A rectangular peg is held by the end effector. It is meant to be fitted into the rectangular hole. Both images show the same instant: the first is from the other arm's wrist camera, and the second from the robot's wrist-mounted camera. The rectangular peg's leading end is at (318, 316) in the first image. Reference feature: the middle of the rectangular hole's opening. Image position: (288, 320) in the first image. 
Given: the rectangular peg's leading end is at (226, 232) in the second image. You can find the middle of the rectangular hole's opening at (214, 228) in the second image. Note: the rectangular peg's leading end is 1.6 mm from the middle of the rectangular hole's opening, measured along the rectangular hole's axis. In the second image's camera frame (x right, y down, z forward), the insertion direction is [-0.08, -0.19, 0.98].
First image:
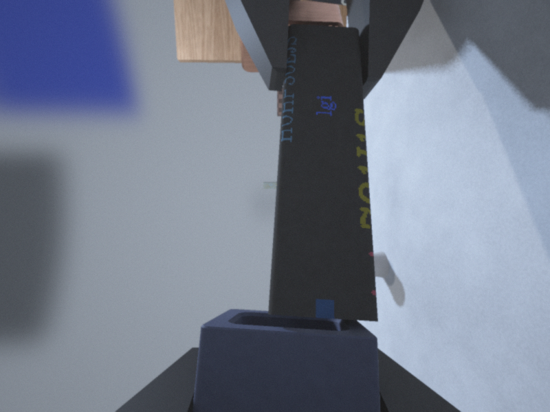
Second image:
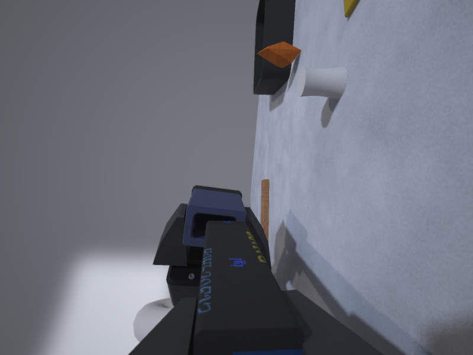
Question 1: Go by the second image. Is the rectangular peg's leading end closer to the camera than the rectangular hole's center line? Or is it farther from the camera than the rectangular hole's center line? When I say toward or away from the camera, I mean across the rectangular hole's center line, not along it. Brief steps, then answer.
The second image: leading end at (226, 232), rectangular hole at (214, 228)
The first image: leading end at (318, 316), rectangular hole at (288, 320)
Let g be the gap along the axis, d the offset away from the second image's camera, and s the offset to the right in the second image
s ≈ 8.0 mm
In the second image it looks 2.8 mm out along the axis: 0.4 g + 0.92 d - 0.06 s = 2.8
In the first image it looks 1.3 mm out along the axis: 0.99 g - 0.16 d + 0.02 s = 1.3
Solving: g = 1.6 mm, d = 2.9 mm
Answer: farther
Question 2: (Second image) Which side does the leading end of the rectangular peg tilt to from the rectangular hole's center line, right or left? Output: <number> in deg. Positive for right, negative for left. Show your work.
Leading end at (226, 232)
50 mm back along its center line: (232, 265)
If it were straight, that would be at (229, 277)
The difference has a component of 2.7 px right
At about 2.1 px/mm, that's 2.7 / 2.1 = 1.3 mm
Its rear end leans asin(1.3 / 50) = 1° that way, so its leading end points left
Answer: -1
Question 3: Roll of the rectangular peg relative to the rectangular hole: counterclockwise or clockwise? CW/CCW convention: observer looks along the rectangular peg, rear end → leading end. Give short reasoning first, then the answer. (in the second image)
Across its leading end, its midline runs from (205, 232) to (246, 233)
Matched to the rectangular hole, that would run from (206, 230) to (245, 234)
So it's rolled about 5° counterclockwise
Answer: counterclockwise
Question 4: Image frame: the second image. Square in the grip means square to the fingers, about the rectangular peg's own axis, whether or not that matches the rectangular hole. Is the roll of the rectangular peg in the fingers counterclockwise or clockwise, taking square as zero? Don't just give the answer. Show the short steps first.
Across its leading end, its midline runs from (205, 232) to (246, 233)
Square in the fingers, that would run from (205, 234) to (246, 231)
So it's rolled about 5° clockwise
Answer: clockwise
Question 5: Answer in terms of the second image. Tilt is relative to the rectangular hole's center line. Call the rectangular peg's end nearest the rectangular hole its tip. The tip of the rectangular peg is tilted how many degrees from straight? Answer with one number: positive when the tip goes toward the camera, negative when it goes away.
-7°
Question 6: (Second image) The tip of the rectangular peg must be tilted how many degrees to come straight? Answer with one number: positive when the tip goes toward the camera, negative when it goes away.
+7°
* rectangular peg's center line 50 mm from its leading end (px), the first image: (319, 157)
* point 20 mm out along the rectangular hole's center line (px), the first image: (290, 248)
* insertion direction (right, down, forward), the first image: [-0.05, 0.97, -0.23]
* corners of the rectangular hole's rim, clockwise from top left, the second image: (194, 213), (237, 218), (233, 242), (191, 238)
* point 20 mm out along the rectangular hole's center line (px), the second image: (214, 241)
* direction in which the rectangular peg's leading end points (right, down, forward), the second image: [-0.10, -0.07, 0.99]
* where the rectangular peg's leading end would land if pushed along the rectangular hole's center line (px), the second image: (226, 231)
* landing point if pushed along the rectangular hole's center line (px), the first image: (318, 323)
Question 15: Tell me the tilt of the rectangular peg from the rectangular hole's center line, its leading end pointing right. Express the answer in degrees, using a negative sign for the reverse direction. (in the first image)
0
